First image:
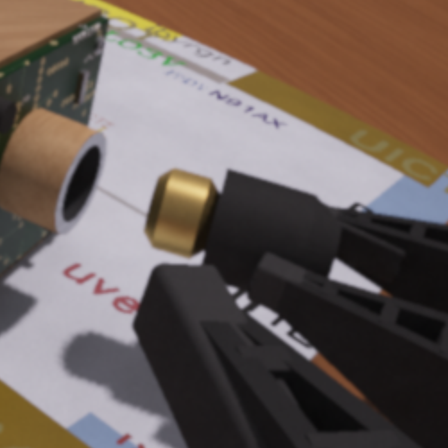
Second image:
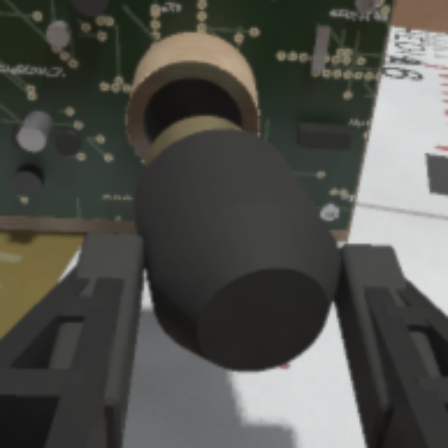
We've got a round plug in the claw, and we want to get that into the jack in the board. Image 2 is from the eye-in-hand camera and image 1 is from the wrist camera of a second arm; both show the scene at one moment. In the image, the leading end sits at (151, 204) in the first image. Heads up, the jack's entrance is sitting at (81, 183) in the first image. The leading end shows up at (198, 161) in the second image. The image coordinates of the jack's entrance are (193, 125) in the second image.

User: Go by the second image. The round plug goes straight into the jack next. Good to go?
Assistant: No. Swing the round plug's back end 12° left, pivoting on its leading end. Move the round plug 1 mm left and 2 mm away from the camera. Then slide it straight in.
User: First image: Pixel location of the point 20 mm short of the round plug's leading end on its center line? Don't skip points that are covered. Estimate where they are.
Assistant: (238, 230)
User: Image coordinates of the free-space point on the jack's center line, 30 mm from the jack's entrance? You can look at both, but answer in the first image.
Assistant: (203, 237)
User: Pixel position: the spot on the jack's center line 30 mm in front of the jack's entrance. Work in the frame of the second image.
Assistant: (187, 213)
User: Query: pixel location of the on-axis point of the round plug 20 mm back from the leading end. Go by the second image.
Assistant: (224, 226)
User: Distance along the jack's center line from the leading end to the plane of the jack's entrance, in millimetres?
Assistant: 16 mm
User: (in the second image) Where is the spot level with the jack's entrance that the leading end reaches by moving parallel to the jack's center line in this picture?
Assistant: (200, 118)
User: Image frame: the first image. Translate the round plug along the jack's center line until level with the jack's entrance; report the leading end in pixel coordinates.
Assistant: (85, 175)
